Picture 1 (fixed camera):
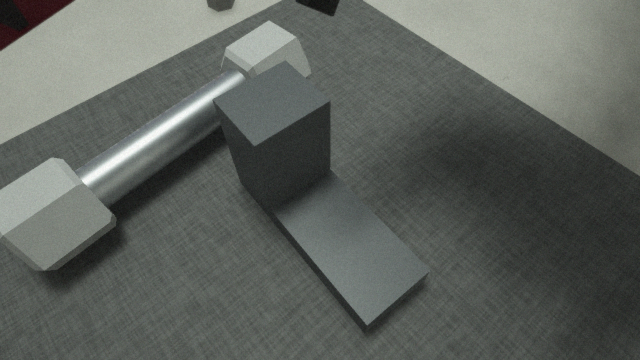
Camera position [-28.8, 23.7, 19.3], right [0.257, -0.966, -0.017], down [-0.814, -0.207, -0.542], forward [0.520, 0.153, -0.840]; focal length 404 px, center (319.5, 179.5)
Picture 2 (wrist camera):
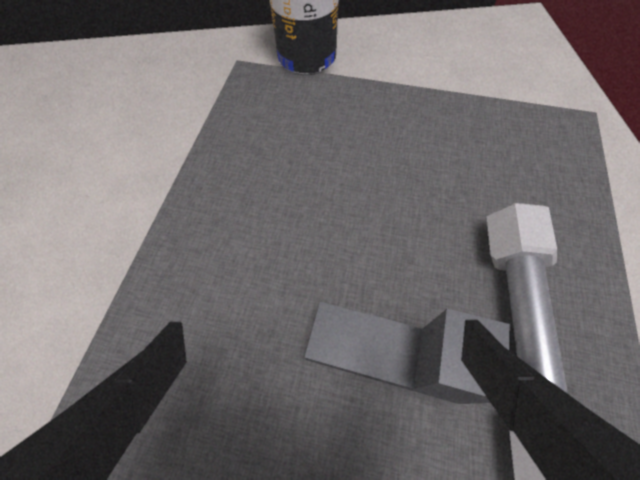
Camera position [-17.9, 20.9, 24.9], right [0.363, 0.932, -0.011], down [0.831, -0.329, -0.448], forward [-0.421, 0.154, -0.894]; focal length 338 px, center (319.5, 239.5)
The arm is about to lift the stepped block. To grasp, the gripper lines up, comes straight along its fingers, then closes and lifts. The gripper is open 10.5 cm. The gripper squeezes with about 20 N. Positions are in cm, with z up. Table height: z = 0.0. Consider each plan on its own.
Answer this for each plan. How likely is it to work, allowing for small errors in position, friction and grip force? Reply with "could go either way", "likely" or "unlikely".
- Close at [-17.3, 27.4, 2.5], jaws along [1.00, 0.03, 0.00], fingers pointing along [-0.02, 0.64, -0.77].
unlikely
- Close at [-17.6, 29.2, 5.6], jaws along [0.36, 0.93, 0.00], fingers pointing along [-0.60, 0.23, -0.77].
likely
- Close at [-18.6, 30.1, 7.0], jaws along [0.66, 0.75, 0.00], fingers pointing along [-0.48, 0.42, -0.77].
could go either way
